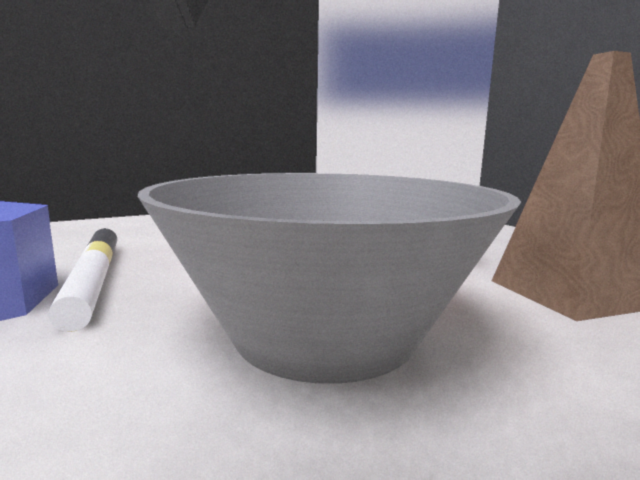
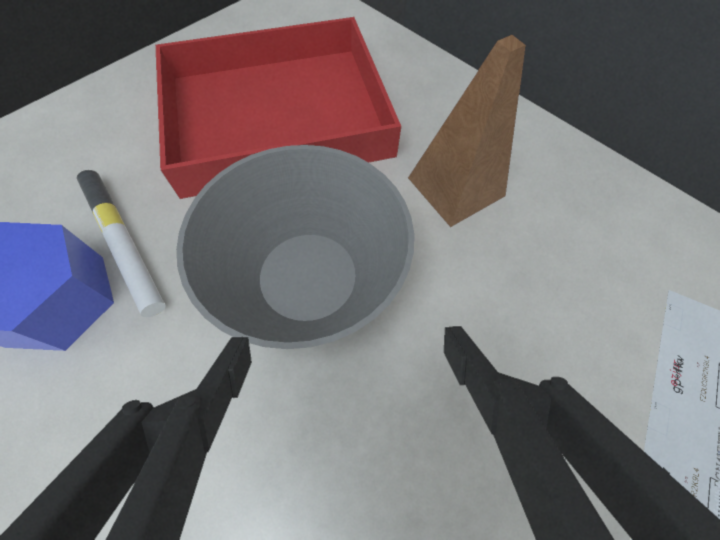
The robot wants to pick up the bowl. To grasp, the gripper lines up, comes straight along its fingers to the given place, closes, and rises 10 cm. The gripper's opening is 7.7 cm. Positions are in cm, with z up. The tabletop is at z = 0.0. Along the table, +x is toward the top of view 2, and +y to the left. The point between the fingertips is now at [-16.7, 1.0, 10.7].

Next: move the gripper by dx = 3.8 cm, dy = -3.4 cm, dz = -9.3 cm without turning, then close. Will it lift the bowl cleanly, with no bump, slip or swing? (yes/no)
no

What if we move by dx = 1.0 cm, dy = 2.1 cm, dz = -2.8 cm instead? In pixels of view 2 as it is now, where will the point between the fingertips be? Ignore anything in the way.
[304, 339]

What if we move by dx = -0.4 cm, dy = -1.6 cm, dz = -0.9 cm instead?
[387, 359]
